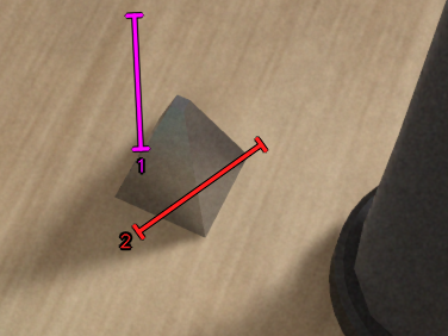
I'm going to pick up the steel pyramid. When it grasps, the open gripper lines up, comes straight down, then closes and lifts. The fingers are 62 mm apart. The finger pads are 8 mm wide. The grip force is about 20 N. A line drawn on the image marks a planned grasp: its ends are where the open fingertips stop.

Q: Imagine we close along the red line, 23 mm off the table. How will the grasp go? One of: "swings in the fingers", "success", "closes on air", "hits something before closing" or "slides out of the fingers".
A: slides out of the fingers
